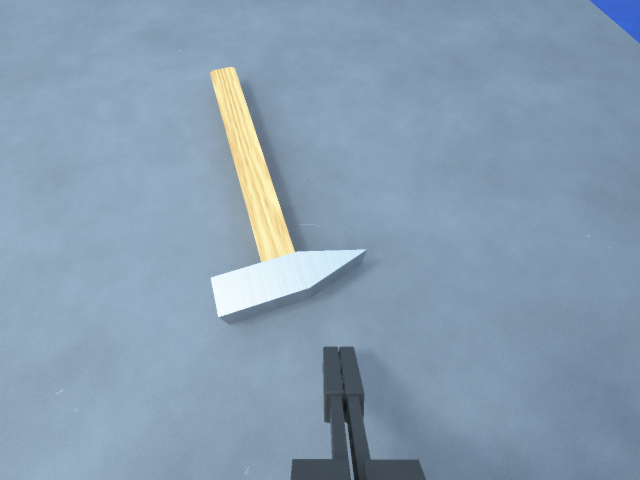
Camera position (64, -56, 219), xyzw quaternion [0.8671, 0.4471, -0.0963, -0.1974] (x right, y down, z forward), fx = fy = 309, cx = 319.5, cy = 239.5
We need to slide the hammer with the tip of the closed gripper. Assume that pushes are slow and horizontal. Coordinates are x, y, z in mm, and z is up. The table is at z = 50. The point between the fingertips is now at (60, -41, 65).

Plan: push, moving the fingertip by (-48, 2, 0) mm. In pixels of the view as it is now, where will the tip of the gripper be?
(285, 276)

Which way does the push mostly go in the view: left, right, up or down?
up

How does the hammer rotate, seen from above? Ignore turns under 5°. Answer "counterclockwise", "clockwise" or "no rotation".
no rotation

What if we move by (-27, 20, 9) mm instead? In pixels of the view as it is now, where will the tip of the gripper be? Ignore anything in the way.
(338, 283)

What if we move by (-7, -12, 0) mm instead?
(309, 360)

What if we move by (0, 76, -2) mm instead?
(451, 270)
